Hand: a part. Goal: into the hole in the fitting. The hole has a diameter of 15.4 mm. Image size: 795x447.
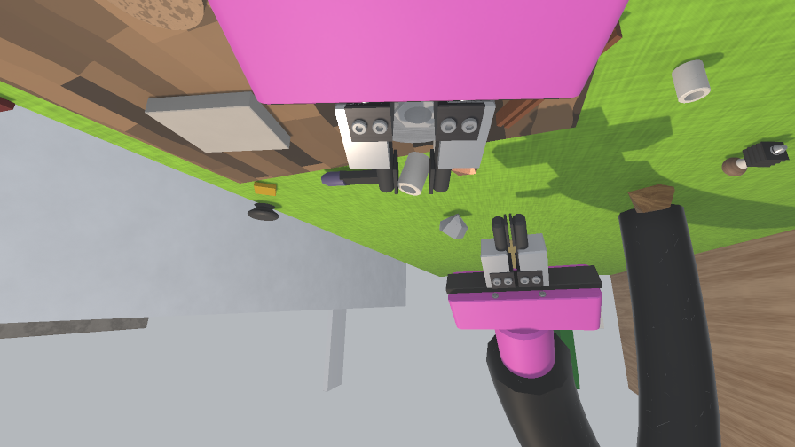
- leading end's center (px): [420, 159]
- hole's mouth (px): [418, 115]
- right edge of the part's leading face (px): [432, 162]
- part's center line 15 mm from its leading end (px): [411, 183]
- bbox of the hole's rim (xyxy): [404, 106, 432, 123]
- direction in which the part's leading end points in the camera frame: [0.34, -0.91, 0.25]
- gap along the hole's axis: 23.7 mm
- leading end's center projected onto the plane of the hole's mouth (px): [420, 121]

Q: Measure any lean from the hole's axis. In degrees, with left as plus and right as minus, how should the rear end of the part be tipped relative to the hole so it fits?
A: -19°

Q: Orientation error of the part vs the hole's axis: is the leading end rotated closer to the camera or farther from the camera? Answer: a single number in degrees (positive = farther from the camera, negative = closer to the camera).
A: 2

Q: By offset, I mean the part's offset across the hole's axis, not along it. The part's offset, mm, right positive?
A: 1.1 mm

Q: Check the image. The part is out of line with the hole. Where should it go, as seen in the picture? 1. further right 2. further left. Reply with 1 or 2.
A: 2

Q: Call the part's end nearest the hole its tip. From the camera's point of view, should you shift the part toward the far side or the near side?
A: The near side

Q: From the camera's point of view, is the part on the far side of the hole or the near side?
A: The far side
